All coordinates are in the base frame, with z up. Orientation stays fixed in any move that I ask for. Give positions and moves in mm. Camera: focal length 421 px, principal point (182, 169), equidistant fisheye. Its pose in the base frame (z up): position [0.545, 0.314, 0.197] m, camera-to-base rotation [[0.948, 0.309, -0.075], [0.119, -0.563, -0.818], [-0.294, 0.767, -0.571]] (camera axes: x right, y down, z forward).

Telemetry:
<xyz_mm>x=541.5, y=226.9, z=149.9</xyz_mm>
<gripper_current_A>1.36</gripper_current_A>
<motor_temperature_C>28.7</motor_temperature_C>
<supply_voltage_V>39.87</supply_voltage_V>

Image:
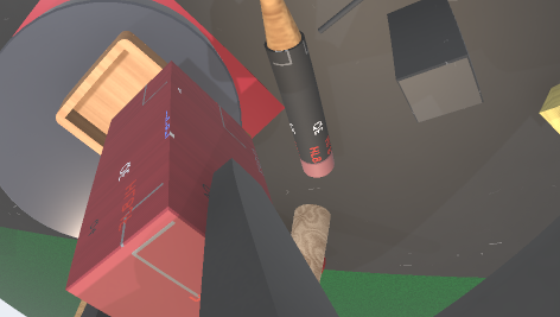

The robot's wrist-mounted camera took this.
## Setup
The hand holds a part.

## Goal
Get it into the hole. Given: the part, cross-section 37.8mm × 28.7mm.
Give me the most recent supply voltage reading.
39.87 V
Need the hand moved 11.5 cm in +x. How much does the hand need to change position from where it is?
x=115.0, y=0.0, z=0.0
